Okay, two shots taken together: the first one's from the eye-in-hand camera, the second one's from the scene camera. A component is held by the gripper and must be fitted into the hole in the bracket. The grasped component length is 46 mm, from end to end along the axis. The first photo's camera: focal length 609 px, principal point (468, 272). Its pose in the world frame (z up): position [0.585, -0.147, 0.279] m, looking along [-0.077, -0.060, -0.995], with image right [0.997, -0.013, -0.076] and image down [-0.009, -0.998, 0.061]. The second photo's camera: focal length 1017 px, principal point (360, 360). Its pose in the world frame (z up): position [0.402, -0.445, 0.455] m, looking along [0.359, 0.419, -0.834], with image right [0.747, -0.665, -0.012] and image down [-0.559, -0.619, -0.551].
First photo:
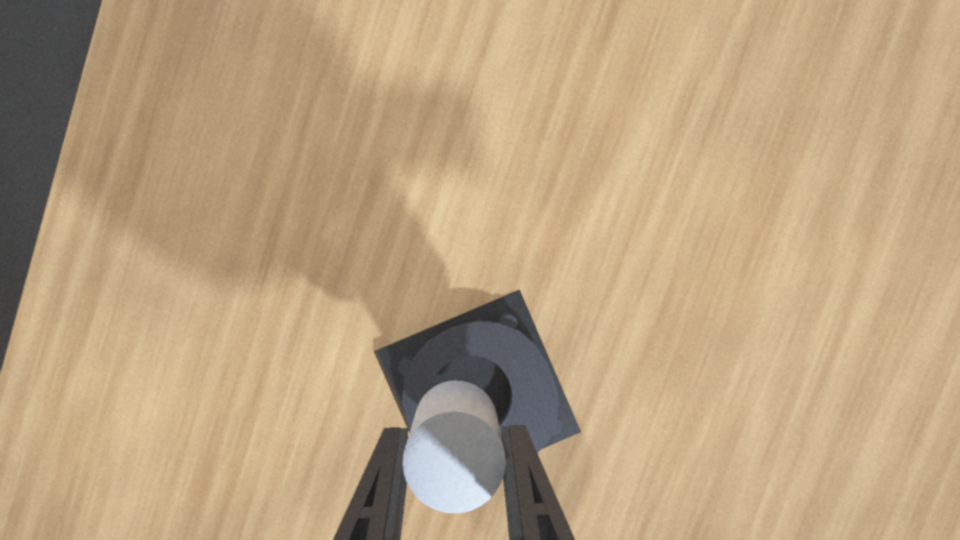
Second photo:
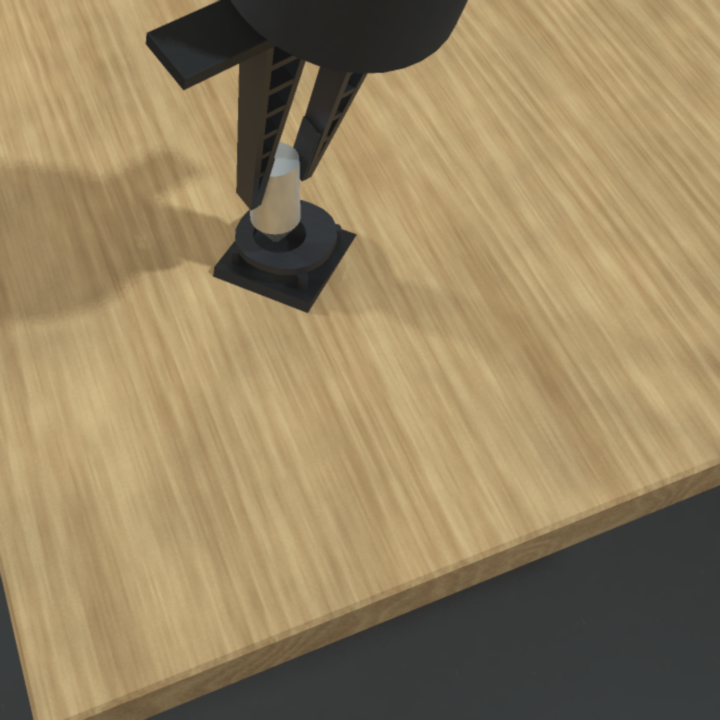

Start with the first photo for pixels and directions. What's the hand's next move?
Shift the component 4.2 mm to the right and 3.1 mm toward the top of the picture. Then guide it straight in.
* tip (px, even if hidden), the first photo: (456, 409)
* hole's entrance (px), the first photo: (471, 396)
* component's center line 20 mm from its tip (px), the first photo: (455, 428)
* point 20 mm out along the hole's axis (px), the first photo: (472, 414)
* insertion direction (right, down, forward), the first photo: [-0.01, -0.02, 1.00]
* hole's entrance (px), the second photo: (279, 233)
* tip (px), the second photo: (276, 238)
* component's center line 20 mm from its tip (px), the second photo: (274, 204)
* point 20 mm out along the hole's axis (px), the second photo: (278, 200)
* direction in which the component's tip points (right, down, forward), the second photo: [-0.03, 0.62, 0.78]
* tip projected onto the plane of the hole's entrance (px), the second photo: (276, 241)
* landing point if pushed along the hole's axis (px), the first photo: (456, 407)
